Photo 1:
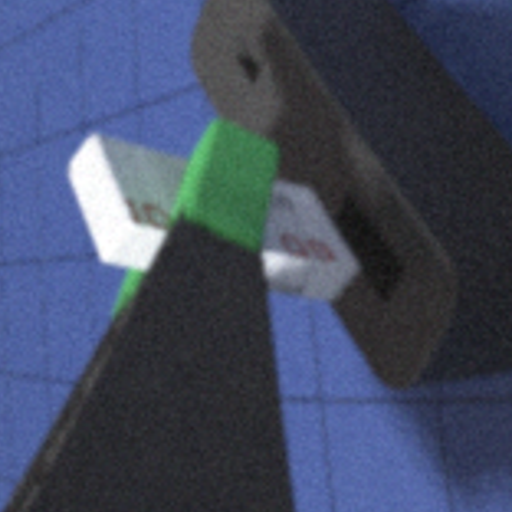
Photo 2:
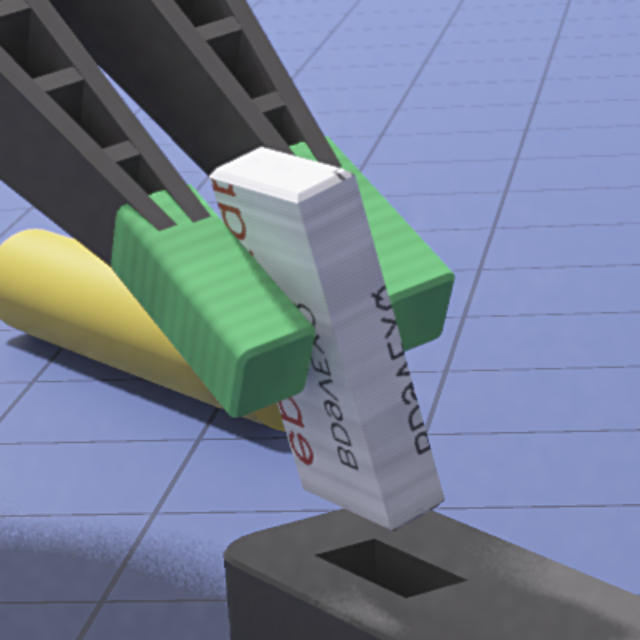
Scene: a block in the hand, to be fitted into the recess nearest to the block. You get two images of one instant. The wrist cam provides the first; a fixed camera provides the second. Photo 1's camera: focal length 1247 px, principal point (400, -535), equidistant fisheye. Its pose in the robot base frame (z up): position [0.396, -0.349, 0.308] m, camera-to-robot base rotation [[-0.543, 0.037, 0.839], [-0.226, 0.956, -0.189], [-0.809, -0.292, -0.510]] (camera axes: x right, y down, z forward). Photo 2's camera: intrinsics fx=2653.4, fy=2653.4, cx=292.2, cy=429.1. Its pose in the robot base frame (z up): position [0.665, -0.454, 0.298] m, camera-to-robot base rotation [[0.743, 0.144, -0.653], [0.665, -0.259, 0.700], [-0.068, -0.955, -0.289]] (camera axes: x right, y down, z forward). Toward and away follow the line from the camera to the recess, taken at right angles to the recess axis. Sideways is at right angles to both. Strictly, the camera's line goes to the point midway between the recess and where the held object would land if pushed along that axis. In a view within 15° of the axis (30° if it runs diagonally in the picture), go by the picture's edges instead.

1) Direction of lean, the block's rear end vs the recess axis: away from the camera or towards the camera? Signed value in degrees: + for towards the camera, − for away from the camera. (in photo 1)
10

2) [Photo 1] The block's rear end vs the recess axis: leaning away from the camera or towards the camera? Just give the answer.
Towards

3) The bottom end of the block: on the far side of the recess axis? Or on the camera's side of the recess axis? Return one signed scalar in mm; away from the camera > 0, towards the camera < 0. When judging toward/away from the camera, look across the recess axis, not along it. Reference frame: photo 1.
-0.9

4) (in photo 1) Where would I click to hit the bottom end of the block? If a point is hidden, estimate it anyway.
(324, 244)

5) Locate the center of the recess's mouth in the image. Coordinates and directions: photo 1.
(366, 247)

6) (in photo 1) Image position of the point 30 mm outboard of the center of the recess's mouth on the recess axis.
(146, 252)

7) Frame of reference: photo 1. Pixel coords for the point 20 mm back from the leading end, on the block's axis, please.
(191, 217)

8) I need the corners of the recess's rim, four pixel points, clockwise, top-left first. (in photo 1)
(349, 188), (405, 269), (384, 306), (330, 225)

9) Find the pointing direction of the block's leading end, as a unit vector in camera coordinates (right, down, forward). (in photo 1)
[0.70, 0.51, 0.49]

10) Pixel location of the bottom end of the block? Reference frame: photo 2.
(374, 500)

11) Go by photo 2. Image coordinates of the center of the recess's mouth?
(389, 567)

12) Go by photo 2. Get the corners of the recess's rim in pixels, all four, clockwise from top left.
(313, 555), (374, 538), (468, 580), (405, 598)

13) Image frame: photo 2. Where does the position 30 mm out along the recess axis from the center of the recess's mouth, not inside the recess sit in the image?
(370, 250)

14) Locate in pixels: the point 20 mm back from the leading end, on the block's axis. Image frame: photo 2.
(317, 304)

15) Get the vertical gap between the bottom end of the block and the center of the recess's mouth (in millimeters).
6.8

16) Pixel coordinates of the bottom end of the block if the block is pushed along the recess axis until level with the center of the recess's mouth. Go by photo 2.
(378, 569)

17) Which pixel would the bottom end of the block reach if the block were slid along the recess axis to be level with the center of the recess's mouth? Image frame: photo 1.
(370, 242)
